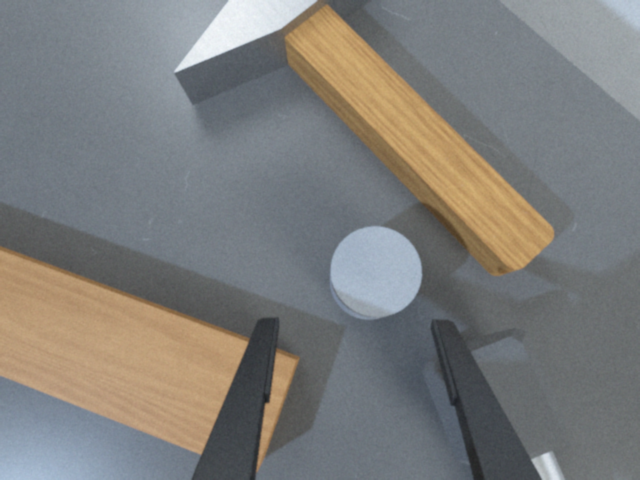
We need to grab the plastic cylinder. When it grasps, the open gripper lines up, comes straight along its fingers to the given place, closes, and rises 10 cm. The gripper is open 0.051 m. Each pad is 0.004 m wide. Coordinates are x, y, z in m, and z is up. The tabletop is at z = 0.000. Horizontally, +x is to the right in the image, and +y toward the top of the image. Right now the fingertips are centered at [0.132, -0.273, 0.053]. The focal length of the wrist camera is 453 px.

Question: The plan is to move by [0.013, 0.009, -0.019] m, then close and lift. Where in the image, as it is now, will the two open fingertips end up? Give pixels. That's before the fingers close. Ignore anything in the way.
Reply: [317, 299] and [452, 301]

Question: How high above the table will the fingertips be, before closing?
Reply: 0.034 m

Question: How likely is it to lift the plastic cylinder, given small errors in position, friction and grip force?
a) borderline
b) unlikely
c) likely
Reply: b
